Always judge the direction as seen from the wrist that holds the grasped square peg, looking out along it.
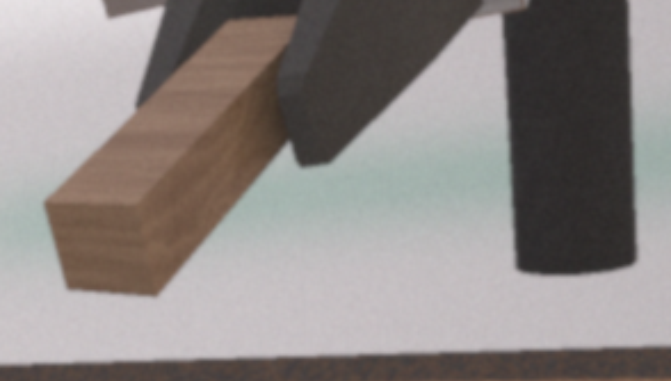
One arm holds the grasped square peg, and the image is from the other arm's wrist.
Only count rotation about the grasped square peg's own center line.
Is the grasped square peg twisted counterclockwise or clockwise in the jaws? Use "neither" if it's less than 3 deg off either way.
Counterclockwise
